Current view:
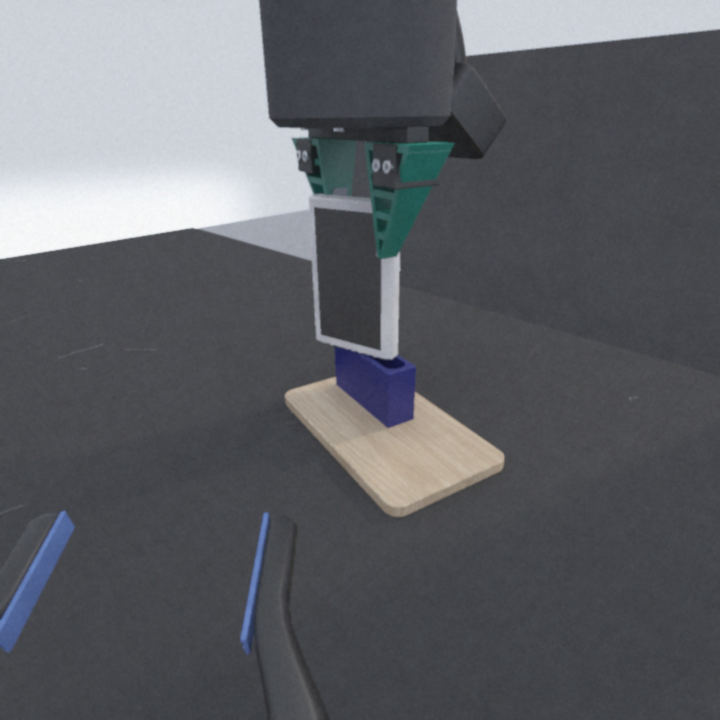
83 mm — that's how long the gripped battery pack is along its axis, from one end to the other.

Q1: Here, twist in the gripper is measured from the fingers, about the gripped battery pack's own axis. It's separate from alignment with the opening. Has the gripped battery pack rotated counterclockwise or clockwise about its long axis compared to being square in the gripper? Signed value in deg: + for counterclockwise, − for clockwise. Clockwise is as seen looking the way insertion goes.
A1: 25
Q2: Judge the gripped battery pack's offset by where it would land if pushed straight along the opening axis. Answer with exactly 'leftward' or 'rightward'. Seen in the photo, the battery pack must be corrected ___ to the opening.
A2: rightward
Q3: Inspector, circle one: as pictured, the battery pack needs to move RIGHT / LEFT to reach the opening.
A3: Right
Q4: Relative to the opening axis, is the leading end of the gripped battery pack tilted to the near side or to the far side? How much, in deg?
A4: 0°
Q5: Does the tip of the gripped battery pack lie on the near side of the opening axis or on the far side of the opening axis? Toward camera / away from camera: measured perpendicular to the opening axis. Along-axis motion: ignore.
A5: far side
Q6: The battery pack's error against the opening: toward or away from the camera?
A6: Away
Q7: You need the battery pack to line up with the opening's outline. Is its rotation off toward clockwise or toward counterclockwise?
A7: It's off toward counterclockwise.
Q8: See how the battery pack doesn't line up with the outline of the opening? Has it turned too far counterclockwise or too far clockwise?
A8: counterclockwise
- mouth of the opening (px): [372, 349]
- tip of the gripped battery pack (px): [355, 347]
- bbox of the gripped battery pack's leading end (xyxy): [318, 336, 395, 359]
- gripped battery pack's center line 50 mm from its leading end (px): [353, 262]
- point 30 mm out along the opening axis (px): [372, 300]
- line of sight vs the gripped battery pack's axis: 65°
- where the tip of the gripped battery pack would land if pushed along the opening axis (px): [355, 348]
